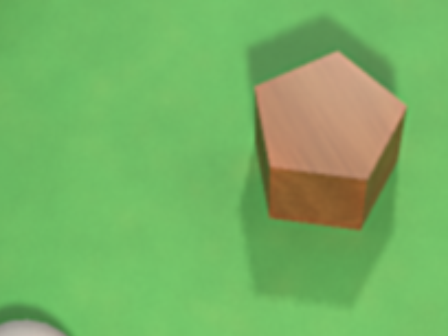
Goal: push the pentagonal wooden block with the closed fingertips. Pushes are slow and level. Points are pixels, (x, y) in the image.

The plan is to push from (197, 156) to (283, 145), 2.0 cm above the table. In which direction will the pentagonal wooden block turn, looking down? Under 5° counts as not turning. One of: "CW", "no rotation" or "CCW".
no rotation
